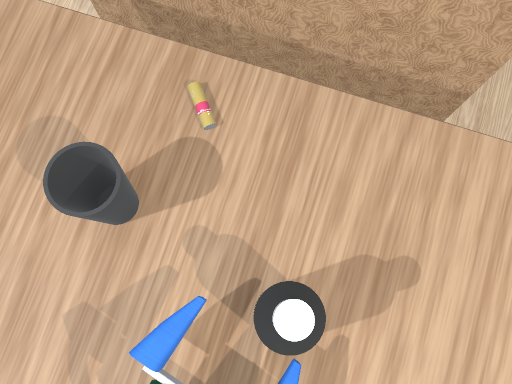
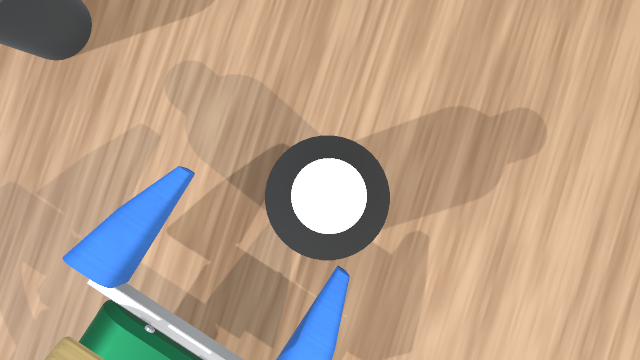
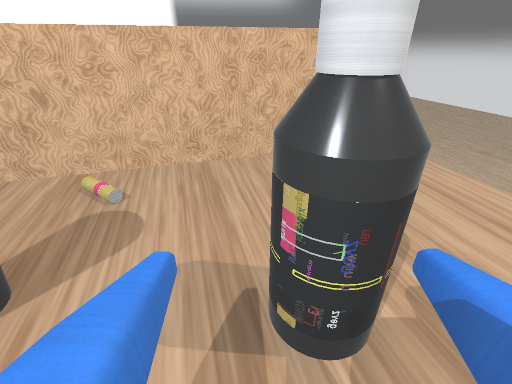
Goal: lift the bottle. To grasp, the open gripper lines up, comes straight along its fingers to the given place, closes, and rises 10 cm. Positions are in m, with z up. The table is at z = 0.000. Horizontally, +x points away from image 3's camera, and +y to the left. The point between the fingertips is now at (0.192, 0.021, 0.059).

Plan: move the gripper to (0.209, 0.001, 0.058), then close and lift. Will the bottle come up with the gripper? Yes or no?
Yes

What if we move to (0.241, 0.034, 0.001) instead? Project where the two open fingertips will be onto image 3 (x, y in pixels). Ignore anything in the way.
(188, 276) and (326, 275)

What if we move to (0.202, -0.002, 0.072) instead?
(240, 217) and (472, 215)

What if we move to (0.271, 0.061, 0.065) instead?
(143, 163) and (285, 162)

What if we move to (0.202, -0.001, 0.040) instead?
(240, 279) and (441, 277)
